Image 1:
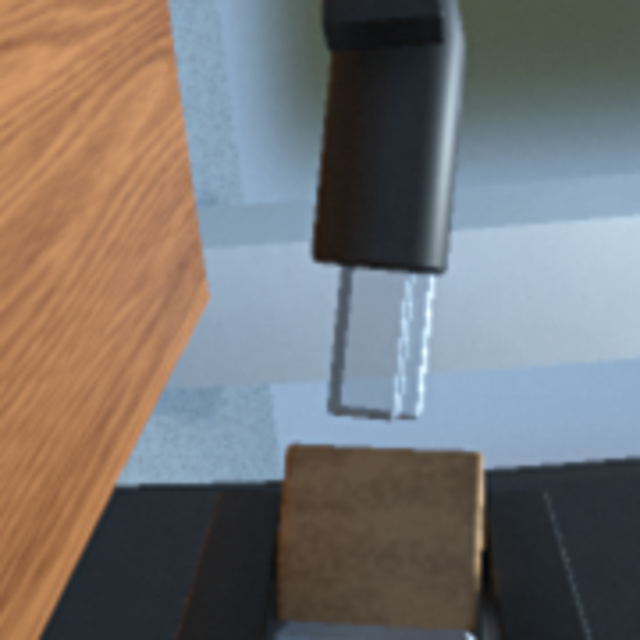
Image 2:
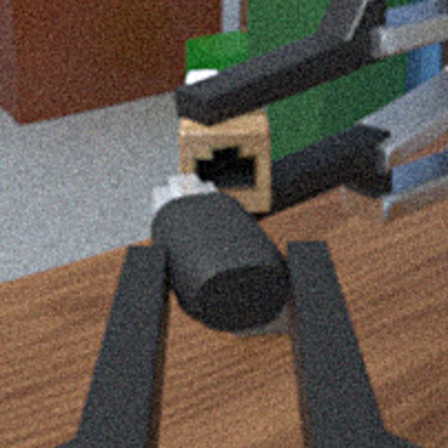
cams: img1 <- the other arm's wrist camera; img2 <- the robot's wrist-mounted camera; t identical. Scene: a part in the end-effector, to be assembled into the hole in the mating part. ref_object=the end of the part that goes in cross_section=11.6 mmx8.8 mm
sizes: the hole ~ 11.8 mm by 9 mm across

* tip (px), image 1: (365, 412)
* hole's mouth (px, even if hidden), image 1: (390, 459)
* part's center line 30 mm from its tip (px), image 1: (392, 125)
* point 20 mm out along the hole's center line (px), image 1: (400, 259)
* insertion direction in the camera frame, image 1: [-0.05, 0.92, -0.39]
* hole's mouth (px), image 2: (225, 173)
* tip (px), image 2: (182, 200)
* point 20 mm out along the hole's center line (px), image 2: (226, 214)
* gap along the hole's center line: 5.8 mm
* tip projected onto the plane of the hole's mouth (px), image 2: (184, 189)
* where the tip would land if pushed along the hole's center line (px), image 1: (362, 468)
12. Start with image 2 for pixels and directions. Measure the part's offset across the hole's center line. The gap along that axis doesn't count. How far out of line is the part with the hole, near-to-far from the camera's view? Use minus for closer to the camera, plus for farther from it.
+4.0 mm
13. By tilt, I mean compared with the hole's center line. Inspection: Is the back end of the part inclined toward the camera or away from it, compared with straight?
The back end is inclined 5° toward the camera.
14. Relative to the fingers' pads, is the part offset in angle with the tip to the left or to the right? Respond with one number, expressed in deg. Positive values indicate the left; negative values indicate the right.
14
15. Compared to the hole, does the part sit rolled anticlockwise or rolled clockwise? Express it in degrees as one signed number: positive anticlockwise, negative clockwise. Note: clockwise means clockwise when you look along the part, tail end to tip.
0
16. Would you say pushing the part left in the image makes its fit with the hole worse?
Yes
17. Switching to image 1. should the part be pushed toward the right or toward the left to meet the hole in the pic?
toward the right
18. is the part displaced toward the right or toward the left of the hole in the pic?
toward the left
